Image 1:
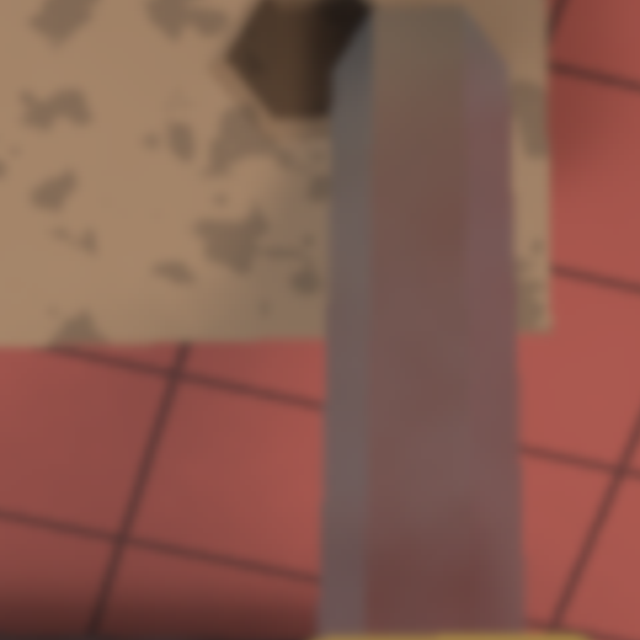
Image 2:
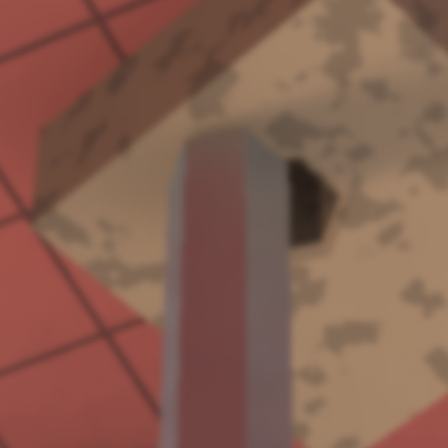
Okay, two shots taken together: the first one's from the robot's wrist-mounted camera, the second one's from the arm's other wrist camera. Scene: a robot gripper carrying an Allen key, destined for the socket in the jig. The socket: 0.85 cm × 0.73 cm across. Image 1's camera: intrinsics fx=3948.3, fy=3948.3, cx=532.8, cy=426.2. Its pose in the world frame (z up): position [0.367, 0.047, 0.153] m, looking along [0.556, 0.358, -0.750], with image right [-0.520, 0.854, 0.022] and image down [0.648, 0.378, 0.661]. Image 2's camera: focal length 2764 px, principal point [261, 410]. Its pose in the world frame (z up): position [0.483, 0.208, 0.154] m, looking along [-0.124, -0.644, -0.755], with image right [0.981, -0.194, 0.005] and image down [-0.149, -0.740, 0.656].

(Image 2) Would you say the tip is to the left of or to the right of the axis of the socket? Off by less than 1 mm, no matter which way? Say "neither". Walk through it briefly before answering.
Tip at [228, 171], socket at [279, 213]
Gap along the axis ≈ 0.2 mm
Pushed straight in, it lands at [228, 170]
Its miss has a component of 51.2 px to the left
Scale that way ≈ 14.92 px/mm
Offset = 51.2 / 14.92 = 3.4 mm
Final answer: Left

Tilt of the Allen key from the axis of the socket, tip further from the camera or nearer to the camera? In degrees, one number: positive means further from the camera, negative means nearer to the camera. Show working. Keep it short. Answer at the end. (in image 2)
If it were straight, the Allen key would be seen about 36° from end-on
It's seen about 36° from end-on
Its rear end leans 36 - 36 = 0°
Final answer: 0

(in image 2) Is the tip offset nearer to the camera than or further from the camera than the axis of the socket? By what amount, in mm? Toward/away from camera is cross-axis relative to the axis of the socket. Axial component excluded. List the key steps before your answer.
Image 2: tip at [228, 171], socket at [279, 213]
Image 1: tip at [421, 63], socket at [314, 64]
Let g be the gap along the axis, d the offset away from image 2's camera, and s the offset to the right in image 2
s ≈ -3.4 mm
In image 2 it looks -2.8 mm out along the axis: 0.6 g + 0.8 d + 0.01 s = -2.8
In image 1 it looks -0.3 mm out along the axis: 0.59 g - 0.51 d + 0.63 s = -0.3
Solving: g = 0.1 mm, d = -3.5 mm
Final answer: 3.5 mm nearer
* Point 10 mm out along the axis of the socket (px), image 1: [309, 197]
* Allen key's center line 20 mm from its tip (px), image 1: [421, 341]
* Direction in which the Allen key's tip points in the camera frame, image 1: [-0.02, -0.66, 0.75]
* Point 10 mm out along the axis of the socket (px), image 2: [280, 306]
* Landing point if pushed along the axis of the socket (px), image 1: [421, 61]
